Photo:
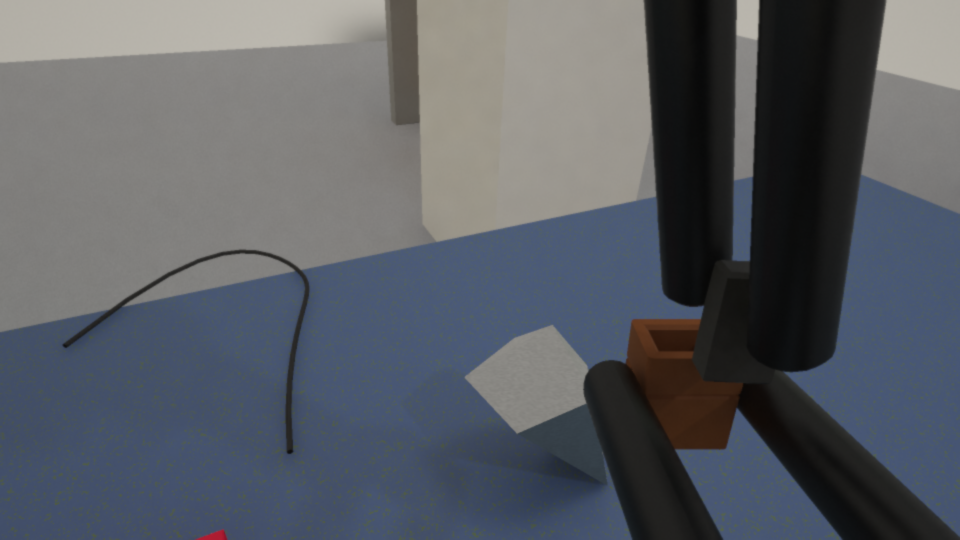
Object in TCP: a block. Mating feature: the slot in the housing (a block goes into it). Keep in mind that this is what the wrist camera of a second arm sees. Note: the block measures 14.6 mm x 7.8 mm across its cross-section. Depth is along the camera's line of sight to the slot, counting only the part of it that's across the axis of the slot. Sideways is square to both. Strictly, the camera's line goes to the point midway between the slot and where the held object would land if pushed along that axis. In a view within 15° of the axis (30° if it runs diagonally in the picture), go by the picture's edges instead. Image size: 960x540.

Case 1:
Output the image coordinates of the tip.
(729, 374)

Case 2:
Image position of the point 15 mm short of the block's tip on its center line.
(744, 315)

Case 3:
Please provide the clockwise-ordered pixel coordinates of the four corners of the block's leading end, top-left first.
(696, 365), (752, 368), (763, 384), (705, 381)

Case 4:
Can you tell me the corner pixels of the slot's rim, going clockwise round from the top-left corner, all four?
(648, 326), (713, 326), (729, 349), (659, 349)

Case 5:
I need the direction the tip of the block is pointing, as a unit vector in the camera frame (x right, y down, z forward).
[-0.03, 0.91, 0.42]

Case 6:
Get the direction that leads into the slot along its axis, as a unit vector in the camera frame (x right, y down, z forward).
[0.00, 0.90, 0.44]

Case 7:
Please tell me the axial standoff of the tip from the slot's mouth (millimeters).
2.9 mm

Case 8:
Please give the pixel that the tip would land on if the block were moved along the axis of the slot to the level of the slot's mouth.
(726, 385)

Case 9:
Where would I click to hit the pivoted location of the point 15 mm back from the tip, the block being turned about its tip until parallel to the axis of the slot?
(743, 316)

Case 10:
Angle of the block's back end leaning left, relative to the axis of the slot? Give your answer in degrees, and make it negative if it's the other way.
-1

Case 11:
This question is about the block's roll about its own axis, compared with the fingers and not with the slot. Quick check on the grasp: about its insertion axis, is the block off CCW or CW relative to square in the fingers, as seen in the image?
CW

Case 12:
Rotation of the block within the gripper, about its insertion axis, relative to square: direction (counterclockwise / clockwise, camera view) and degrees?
clockwise, 24°

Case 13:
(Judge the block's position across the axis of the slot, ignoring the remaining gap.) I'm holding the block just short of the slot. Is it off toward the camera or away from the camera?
It's off toward the camera.

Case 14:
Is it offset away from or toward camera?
Toward

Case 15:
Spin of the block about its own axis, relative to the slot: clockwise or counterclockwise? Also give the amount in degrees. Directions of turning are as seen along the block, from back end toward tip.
Clockwise, 2 deg

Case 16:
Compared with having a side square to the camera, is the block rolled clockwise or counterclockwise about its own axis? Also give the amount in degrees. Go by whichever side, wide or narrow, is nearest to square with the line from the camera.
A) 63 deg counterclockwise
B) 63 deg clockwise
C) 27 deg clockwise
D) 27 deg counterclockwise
D
